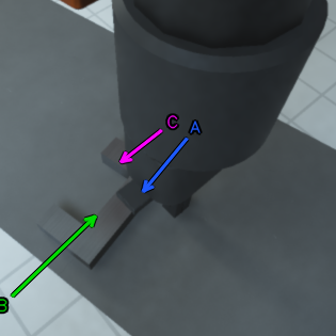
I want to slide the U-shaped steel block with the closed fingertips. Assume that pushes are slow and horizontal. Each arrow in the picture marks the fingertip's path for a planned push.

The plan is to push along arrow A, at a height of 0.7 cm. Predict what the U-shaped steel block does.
It slides, and turns clockwise by about 10° (seen from above).
